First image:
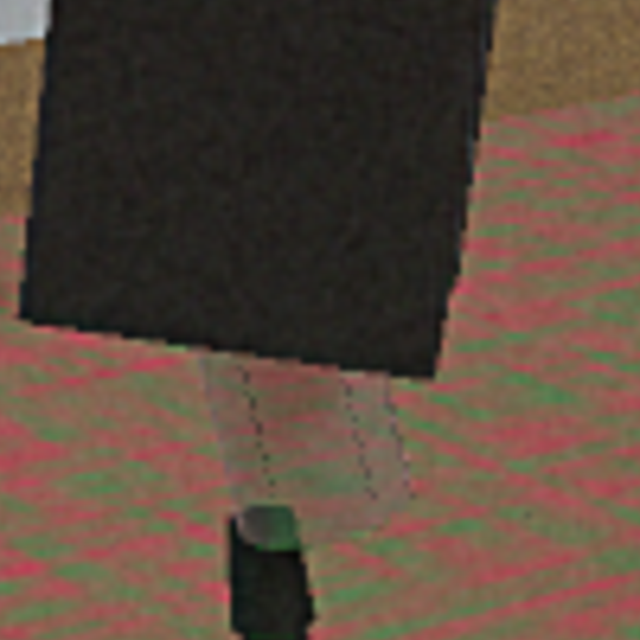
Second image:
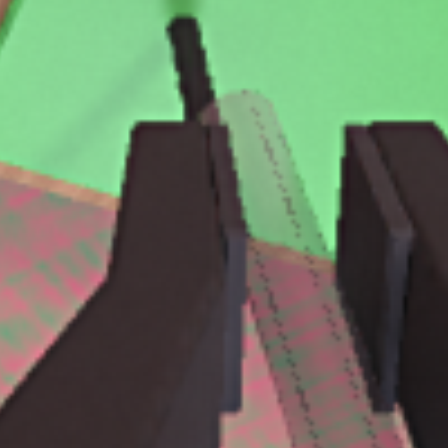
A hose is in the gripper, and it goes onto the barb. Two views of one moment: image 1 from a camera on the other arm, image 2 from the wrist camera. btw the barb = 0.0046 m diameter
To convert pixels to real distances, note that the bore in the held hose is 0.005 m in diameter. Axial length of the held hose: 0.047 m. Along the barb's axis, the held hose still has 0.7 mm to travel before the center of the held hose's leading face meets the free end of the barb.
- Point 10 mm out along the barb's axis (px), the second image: (219, 197)
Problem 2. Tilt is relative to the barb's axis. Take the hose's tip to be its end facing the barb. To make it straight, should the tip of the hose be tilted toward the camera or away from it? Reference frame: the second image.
The tip should be tilted 7° away from the camera.
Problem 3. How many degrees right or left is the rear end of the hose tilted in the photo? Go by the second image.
3° right.
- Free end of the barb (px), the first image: (261, 516)
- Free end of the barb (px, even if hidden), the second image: (207, 142)
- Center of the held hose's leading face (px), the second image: (235, 118)
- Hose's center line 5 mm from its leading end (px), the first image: (305, 425)
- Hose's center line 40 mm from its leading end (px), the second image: (337, 421)
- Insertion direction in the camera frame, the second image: [-0.08, -0.57, 0.82]
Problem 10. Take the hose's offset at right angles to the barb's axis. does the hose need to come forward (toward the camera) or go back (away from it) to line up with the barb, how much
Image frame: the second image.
back, 3.0 mm
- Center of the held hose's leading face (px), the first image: (327, 514)
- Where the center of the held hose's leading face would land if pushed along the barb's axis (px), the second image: (234, 115)
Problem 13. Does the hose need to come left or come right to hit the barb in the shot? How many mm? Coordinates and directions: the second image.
Left, 3.7 mm
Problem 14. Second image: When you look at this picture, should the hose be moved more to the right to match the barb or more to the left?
left
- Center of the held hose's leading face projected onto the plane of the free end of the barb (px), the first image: (328, 528)
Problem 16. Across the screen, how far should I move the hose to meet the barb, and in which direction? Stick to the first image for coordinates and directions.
3.4 mm to the left
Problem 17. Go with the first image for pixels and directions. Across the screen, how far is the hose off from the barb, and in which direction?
3.4 mm to the right
